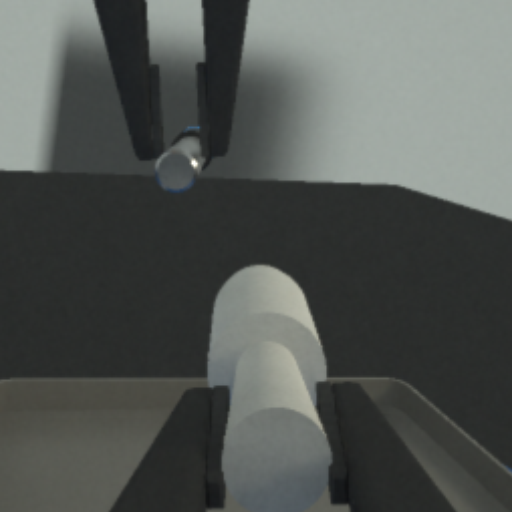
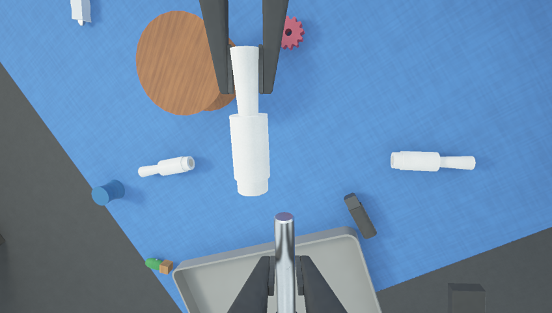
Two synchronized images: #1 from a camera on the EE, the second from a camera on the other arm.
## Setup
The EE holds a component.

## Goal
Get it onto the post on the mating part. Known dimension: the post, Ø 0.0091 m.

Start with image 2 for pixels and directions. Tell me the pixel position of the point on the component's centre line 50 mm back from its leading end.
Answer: [247, 95]
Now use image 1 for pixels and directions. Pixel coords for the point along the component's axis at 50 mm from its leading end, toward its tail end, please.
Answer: [269, 394]
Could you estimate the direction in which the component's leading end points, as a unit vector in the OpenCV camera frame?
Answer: [-0.01, 0.01, 1.00]
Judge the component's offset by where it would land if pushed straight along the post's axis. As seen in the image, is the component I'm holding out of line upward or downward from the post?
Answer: downward
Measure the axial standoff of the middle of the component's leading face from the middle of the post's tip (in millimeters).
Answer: 0.2 mm
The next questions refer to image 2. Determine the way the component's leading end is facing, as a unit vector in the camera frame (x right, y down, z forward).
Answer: [0.03, 0.96, 0.28]
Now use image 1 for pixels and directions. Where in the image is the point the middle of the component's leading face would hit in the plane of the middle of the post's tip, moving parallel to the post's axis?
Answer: [259, 303]
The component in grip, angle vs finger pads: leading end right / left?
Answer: Left
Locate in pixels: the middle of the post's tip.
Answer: [175, 171]
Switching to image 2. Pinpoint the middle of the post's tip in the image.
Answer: [283, 216]
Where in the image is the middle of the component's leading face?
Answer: [253, 190]
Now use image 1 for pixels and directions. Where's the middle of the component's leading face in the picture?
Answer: [259, 303]
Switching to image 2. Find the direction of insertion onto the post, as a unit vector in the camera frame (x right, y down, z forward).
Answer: [0.03, 0.96, 0.28]
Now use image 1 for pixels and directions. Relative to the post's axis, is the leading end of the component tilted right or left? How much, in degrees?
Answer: 0.0 deg
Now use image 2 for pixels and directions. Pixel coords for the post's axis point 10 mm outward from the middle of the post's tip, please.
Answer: [283, 195]
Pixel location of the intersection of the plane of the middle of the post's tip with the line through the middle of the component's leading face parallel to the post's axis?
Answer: [253, 190]
